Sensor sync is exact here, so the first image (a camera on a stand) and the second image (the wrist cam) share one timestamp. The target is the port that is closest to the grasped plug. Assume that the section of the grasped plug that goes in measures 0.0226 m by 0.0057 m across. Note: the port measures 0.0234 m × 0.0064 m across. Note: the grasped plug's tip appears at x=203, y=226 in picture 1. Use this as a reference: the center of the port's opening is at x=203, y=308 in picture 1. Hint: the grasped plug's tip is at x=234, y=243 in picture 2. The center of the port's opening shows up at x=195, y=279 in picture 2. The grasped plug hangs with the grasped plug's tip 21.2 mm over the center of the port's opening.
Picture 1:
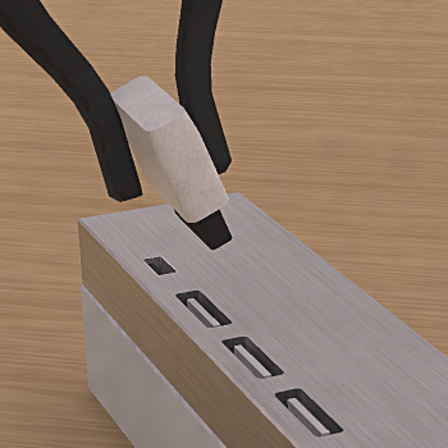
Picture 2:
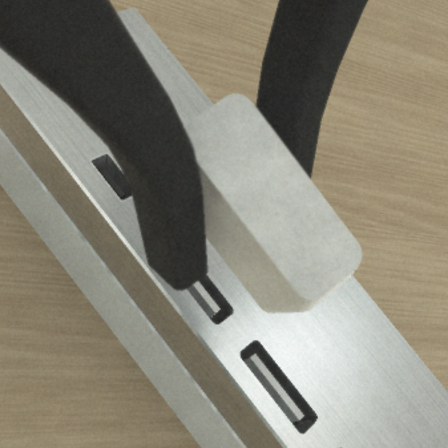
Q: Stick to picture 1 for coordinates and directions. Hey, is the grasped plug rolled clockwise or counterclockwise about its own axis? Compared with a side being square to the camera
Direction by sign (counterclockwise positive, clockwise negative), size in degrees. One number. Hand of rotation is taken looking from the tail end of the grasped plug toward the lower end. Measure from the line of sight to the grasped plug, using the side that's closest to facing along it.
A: 11
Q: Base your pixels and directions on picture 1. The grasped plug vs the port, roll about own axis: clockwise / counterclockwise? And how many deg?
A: 1 deg counterclockwise
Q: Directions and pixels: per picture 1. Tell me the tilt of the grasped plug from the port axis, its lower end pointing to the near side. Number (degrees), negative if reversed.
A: -13
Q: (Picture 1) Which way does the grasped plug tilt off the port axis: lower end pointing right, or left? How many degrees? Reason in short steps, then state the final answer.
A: Lower end at x=203, y=226
30 mm back along its center line: x=155, y=121
If it were straight, that would be at x=197, y=101
The difference has a component of 42.9 px left
At about 4.47 px/mm, that's 42.9 / 4.47 = 9.6 mm
Its tail end leans asin(9.6 / 30) = 19° that way, so its lower end points right
Answer: 19 deg right
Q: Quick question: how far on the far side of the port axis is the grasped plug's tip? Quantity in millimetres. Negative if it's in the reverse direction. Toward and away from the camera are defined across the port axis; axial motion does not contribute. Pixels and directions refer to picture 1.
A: -1.3
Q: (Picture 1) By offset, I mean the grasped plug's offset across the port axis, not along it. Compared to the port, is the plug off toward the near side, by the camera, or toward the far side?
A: Toward the near side, 1.3 mm.
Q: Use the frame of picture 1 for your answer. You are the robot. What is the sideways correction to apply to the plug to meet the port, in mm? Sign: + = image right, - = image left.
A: -1.2 mm
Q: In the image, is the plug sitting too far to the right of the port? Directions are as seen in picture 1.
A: Yes
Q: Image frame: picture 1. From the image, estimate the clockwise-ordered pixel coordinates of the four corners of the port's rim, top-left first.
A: x=173, y=294, x=198, y=289, x=233, y=323, x=207, y=328
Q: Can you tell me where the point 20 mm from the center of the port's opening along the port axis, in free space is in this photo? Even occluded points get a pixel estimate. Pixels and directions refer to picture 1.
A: x=198, y=229
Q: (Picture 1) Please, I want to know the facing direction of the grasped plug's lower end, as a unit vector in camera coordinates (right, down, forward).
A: [0.33, 0.75, 0.58]
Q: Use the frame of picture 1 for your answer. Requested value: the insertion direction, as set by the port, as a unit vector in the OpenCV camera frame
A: [0.03, 0.92, 0.39]
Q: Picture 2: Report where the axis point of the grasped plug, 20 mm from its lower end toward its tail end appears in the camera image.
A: x=252, y=222
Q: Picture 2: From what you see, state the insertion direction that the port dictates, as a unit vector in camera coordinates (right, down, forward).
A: [-0.35, 0.35, 0.87]
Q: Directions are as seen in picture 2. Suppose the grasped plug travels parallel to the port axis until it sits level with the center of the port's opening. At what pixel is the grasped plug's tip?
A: x=201, y=283
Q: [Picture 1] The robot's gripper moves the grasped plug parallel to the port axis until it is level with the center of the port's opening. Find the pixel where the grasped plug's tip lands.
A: x=208, y=310
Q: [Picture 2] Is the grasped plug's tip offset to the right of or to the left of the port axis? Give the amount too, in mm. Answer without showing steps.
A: 1.6 mm right
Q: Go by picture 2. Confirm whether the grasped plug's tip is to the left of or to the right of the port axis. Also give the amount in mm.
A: 1.6 mm right
